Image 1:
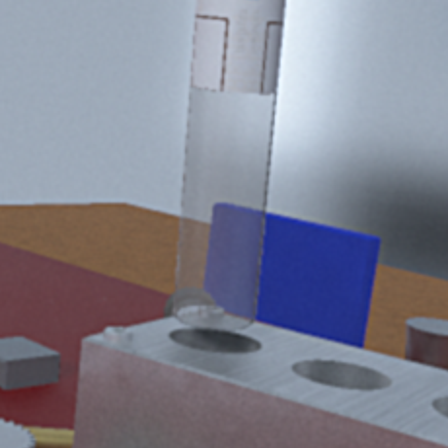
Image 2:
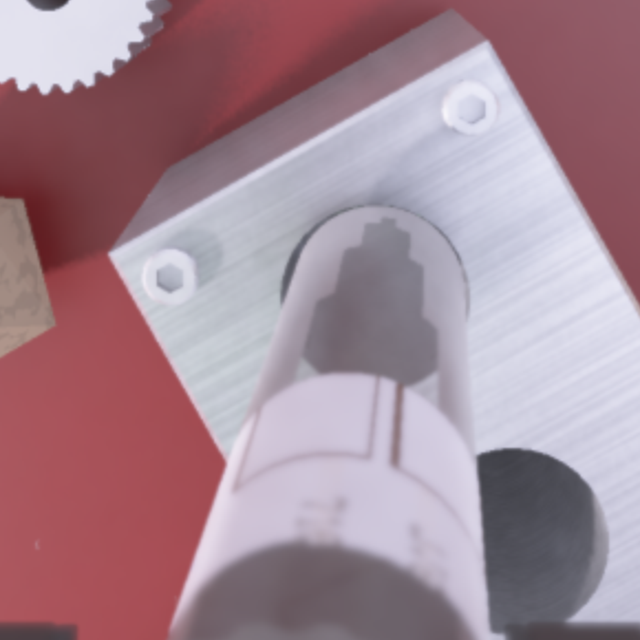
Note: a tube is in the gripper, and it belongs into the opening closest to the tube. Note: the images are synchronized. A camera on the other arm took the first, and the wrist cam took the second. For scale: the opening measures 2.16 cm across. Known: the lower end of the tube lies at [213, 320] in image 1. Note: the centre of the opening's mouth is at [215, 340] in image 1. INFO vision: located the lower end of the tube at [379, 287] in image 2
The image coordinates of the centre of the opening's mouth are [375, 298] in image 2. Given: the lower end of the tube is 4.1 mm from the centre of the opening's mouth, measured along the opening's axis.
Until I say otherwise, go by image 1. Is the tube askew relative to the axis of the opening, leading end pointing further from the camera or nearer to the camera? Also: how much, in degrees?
4° further

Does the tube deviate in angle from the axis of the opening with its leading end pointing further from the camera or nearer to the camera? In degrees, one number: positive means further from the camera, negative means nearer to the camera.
4

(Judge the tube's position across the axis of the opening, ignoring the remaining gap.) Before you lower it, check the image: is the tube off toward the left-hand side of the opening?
Yes

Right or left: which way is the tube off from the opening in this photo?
It's off to the left.

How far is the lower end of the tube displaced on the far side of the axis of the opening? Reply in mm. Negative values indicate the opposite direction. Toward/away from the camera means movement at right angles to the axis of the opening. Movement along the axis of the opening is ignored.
2.3

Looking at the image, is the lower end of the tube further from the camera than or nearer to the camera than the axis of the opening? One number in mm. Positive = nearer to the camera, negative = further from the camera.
-2.3

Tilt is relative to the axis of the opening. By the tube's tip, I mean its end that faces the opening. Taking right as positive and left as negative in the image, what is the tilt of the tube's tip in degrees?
2°
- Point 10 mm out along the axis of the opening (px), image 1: [220, 297]
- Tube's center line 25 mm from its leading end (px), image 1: [223, 212]
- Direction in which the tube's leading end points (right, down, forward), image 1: [-0.08, 0.95, 0.31]
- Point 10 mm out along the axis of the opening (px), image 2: [377, 324]
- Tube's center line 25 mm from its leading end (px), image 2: [368, 367]
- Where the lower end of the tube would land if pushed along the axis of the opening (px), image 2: [378, 277]
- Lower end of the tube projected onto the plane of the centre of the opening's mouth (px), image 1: [211, 337]

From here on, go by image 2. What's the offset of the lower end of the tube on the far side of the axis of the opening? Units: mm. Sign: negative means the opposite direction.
-2.4

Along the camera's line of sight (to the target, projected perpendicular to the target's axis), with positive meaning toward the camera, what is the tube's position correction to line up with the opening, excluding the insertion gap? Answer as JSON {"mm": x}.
{"mm": -2.4}
